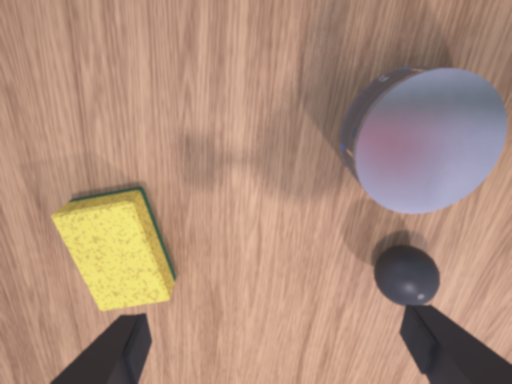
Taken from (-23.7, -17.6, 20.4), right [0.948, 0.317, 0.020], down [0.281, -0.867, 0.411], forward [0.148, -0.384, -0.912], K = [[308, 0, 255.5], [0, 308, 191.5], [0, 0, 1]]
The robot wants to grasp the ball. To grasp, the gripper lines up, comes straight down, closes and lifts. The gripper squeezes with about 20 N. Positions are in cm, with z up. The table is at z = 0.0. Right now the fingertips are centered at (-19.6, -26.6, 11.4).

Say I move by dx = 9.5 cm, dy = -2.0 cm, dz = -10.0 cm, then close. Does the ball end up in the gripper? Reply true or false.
true

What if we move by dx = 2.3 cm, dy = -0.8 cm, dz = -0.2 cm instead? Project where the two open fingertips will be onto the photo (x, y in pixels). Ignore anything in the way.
(202, 347) and (436, 340)
